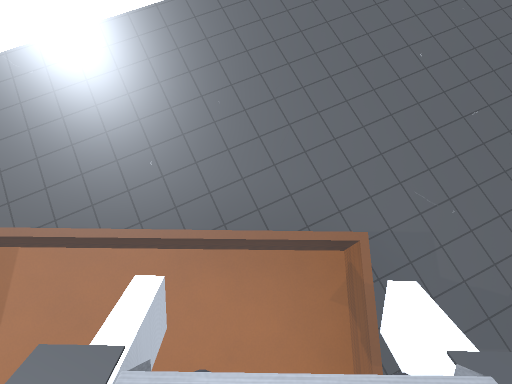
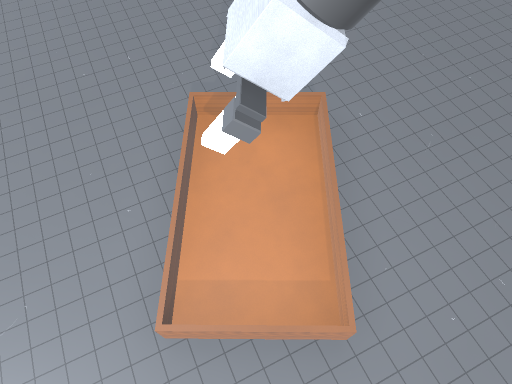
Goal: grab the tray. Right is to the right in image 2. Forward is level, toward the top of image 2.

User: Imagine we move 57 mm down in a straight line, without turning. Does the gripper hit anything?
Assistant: Yes.
